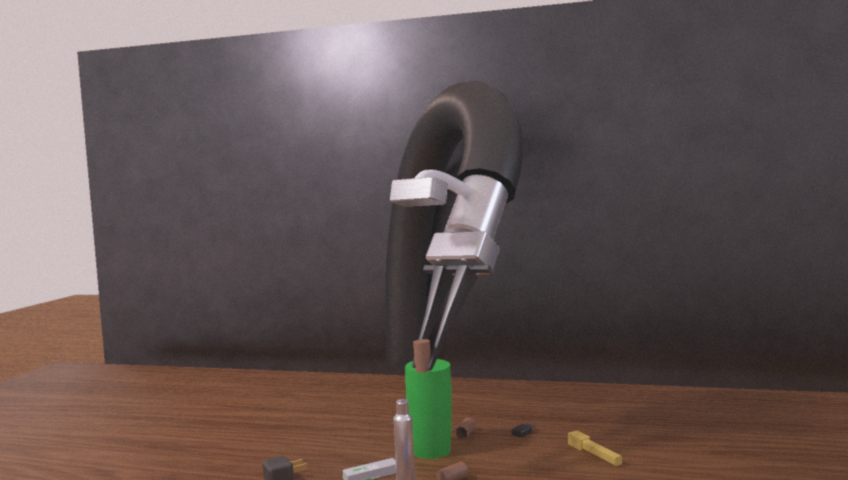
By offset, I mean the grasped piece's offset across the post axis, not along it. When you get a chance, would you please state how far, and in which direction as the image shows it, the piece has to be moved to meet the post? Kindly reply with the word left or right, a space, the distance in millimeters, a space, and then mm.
left 23.0 mm

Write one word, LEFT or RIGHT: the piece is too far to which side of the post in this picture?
RIGHT

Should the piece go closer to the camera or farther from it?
Closer
